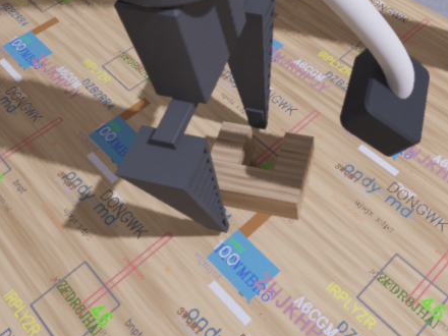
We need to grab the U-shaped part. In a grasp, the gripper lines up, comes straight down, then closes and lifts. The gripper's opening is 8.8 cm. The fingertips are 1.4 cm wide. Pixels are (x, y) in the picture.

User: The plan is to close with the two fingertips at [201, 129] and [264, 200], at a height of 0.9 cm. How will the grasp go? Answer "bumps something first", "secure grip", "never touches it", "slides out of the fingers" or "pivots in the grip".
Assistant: bumps something first
